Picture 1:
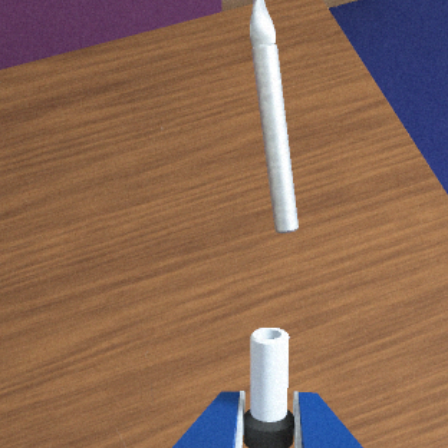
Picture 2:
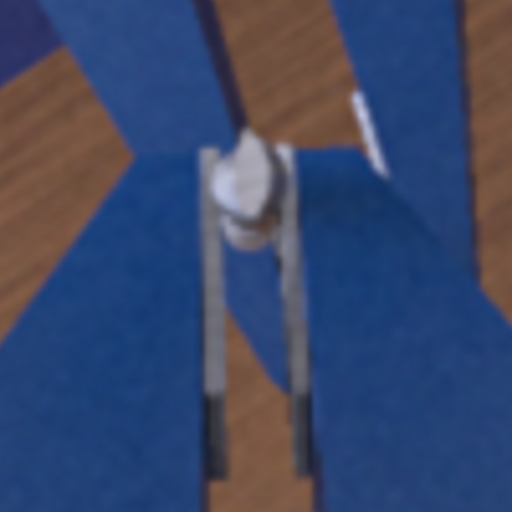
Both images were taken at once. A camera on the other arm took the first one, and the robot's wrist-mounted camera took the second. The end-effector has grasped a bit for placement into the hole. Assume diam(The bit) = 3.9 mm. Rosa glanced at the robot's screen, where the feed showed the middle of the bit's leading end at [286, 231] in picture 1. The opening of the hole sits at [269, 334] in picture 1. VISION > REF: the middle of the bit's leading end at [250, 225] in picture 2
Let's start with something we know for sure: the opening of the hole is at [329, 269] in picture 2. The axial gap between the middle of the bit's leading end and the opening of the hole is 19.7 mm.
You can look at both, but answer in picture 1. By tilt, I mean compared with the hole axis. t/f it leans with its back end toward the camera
false
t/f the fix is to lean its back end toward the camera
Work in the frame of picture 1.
true
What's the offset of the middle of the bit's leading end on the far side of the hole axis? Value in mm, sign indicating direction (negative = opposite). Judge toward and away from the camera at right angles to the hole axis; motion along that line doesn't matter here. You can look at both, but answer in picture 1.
-2.3
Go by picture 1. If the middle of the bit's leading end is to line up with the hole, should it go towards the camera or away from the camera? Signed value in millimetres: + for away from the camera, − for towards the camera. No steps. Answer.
2.3
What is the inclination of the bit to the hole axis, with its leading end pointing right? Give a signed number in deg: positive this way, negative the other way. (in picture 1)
8.5
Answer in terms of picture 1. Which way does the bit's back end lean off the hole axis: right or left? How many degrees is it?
left, 8.5°
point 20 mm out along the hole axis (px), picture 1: [271, 225]
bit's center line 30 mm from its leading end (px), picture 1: [262, 30]
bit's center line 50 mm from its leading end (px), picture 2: [250, 189]
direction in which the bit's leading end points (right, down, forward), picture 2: [0.05, 0.12, 0.99]
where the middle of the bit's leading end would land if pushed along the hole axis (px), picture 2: [291, 252]
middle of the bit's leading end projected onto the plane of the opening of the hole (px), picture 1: [284, 339]
